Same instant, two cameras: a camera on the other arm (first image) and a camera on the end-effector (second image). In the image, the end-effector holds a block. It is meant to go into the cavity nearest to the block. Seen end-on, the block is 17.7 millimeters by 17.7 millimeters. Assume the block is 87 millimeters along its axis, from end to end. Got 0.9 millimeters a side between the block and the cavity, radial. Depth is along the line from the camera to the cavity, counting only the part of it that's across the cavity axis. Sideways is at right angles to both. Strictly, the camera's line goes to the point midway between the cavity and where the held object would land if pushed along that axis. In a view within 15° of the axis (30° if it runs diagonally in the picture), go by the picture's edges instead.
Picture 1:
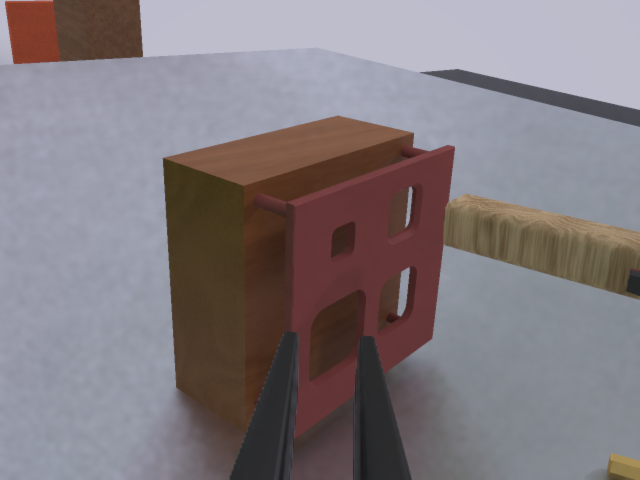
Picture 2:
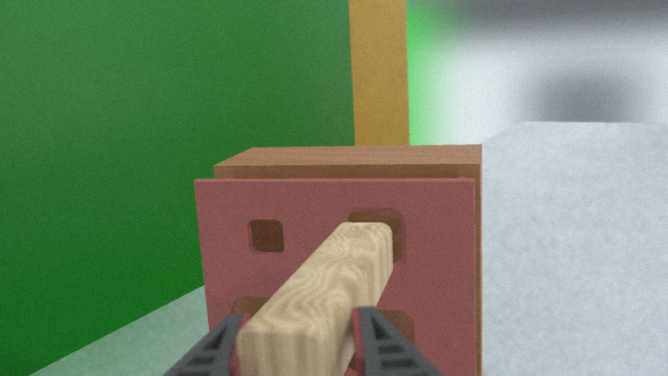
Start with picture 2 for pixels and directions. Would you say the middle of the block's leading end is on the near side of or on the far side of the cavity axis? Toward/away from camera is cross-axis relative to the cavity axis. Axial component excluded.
Near side
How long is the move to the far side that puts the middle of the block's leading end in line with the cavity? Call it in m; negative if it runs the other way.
0.0036
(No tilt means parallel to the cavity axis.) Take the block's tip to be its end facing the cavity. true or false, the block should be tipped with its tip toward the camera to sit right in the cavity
true
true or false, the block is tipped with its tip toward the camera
false
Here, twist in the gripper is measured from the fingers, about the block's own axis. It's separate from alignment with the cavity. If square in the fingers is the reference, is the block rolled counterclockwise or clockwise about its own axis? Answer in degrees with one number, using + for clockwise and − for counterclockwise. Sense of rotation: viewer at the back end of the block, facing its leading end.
1
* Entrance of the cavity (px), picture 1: (405, 213)
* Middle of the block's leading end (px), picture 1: (454, 219)
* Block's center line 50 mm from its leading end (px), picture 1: (587, 252)
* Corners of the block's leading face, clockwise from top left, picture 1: (445, 204), (466, 193), (463, 233), (442, 245)
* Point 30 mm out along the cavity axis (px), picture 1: (473, 235)
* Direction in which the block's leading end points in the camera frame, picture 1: [-0.76, -0.24, 0.61]
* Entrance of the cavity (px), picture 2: (373, 239)
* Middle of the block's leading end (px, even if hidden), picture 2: (365, 249)
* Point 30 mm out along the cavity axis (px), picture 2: (356, 269)
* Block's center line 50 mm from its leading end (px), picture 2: (327, 304)
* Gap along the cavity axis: 0.0210 m
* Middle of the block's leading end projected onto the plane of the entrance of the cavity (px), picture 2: (376, 230)
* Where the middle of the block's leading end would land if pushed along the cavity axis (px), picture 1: (408, 204)
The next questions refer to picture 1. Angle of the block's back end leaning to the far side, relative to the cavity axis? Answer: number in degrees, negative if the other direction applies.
-1
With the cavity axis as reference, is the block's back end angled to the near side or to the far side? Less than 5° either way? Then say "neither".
neither
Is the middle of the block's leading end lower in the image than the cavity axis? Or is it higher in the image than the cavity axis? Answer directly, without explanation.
Higher
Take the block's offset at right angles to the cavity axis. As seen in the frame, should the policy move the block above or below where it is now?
Below
